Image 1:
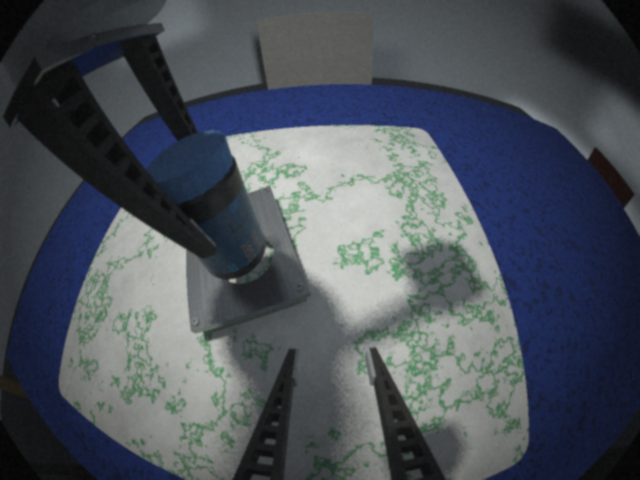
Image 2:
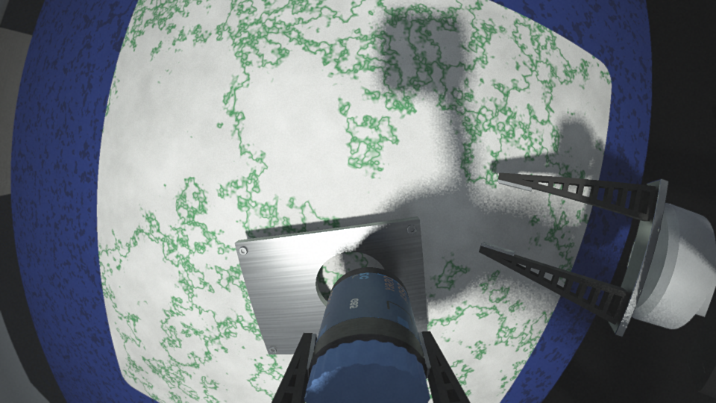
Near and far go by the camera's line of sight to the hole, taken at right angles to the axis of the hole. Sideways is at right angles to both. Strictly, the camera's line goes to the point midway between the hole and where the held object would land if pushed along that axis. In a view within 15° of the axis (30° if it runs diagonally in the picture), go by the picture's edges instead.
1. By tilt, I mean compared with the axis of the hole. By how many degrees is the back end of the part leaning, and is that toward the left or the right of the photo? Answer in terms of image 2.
1.6°, toward the left.

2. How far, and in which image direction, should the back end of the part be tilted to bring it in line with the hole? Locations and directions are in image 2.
1.6° to the right

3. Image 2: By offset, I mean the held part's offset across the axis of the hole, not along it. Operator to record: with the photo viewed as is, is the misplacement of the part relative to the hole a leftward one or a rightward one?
Rightward

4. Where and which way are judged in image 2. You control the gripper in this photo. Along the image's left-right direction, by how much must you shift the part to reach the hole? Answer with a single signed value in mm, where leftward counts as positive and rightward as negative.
+9.8 mm

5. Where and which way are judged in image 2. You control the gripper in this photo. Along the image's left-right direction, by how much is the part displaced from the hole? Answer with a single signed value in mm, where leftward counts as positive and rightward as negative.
-9.8 mm
